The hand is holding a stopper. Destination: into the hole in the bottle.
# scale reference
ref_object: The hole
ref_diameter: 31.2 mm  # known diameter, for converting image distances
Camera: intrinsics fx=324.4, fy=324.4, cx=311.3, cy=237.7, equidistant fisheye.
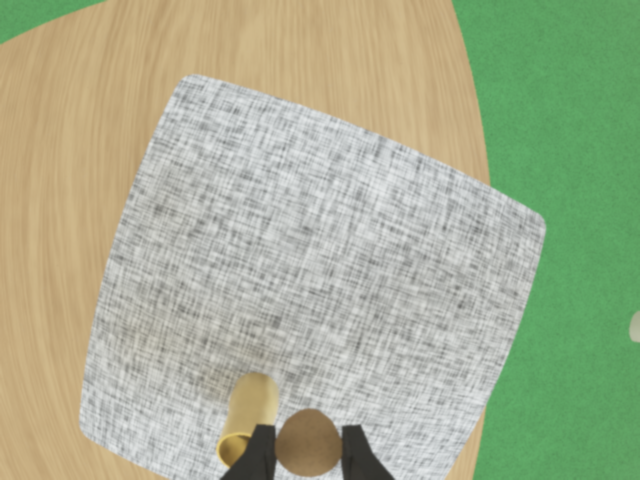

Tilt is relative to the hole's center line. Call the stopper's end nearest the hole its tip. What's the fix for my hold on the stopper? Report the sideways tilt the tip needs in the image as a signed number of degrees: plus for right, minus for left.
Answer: -5°
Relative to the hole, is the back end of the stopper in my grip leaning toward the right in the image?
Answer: No
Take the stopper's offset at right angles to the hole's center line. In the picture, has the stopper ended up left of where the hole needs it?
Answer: No
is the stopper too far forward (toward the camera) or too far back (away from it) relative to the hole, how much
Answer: too far forward, 29.2 mm
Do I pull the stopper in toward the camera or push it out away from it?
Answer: Push it out away from the camera, 29.2 mm.
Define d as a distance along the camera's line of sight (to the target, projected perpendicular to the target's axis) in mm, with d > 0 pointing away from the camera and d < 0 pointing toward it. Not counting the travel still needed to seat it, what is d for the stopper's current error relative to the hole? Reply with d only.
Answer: -29.2
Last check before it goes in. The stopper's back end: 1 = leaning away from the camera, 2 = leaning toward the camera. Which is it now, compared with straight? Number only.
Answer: 2
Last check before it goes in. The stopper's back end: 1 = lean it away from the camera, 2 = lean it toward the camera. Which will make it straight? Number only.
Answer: 1
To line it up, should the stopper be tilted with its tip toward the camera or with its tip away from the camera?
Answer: Tilt it 15° with its tip toward the camera.
